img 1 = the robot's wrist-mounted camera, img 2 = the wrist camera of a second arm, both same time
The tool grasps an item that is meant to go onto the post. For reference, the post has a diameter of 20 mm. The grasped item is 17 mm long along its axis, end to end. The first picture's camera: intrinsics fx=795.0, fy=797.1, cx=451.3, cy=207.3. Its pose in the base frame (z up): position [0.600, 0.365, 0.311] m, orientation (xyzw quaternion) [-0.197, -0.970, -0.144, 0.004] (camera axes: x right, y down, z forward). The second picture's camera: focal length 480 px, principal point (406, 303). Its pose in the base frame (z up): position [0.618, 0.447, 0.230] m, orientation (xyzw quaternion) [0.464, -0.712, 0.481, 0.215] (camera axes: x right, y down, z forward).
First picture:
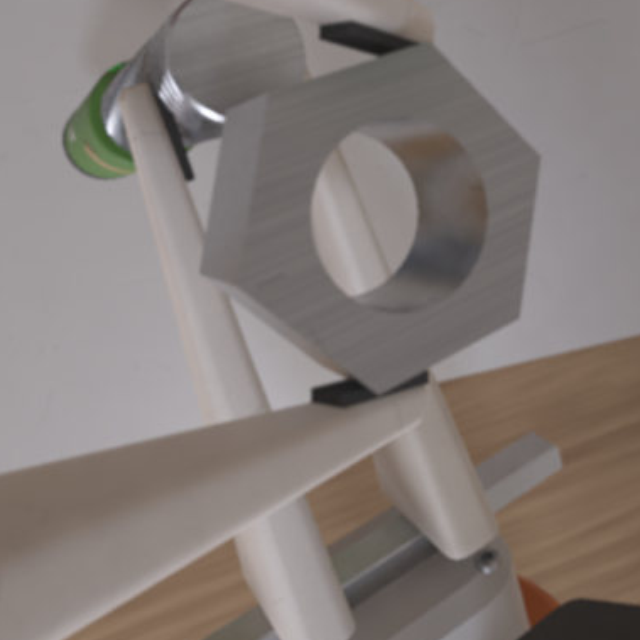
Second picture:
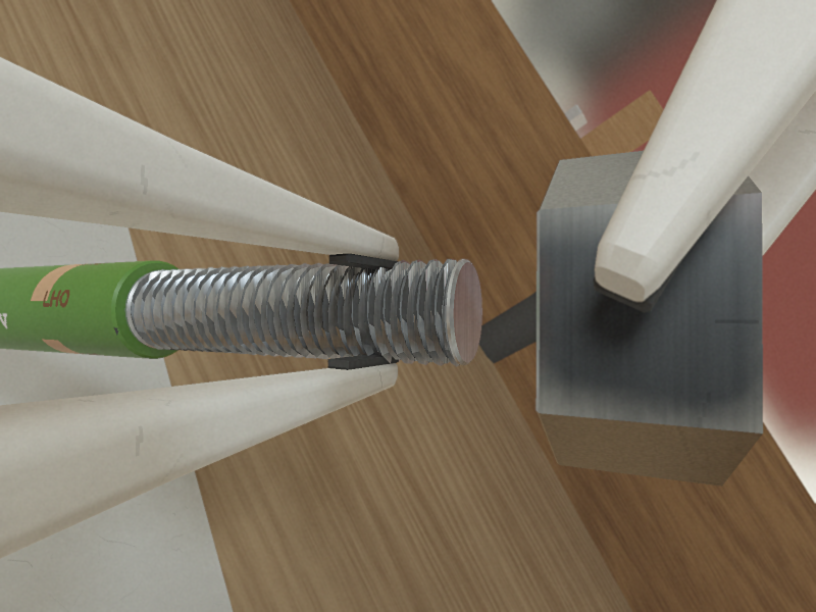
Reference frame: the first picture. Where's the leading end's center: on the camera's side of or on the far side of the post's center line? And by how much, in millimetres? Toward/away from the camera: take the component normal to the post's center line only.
Far side, 1.3 mm
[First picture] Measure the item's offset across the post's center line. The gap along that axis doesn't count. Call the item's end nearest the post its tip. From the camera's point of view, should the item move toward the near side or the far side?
Toward the near side.
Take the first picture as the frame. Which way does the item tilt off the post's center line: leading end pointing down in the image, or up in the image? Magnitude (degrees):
0.0°
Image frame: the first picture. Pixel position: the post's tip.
(239, 53)
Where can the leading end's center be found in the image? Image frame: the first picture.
(343, 213)
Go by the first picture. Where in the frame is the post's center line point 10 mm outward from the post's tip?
(260, 40)
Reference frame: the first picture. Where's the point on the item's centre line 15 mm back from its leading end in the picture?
(396, 214)
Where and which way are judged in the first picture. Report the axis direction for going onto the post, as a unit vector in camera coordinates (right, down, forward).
[-0.49, 0.00, 0.87]
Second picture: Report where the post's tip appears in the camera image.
(469, 312)
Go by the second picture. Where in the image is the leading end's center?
(556, 311)
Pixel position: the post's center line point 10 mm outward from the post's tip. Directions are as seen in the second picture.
(525, 312)
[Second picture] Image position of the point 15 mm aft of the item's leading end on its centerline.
(699, 312)
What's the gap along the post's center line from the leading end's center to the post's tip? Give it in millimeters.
17.8 mm
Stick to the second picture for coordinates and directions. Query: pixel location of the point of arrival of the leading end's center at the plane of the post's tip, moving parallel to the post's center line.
(421, 310)
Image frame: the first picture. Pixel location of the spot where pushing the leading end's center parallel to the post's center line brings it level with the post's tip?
(297, 212)
